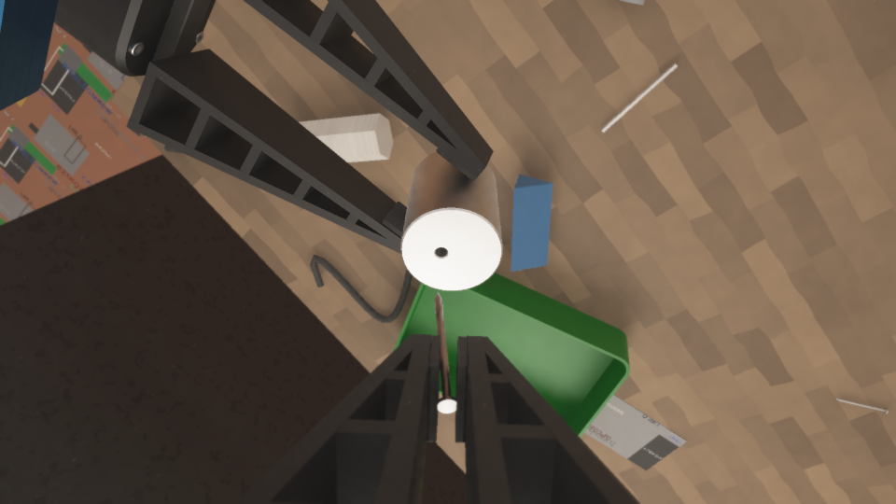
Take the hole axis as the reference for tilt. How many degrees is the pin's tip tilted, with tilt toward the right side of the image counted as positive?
-6°
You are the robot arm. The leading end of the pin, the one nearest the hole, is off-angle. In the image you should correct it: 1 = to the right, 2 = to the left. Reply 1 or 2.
1
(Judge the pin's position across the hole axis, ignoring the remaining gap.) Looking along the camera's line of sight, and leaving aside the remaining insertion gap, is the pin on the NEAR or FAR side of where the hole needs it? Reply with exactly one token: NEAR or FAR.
NEAR
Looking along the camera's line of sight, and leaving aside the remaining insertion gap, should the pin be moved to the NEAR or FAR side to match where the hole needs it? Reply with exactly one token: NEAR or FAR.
FAR
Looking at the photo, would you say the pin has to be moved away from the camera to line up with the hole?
Yes
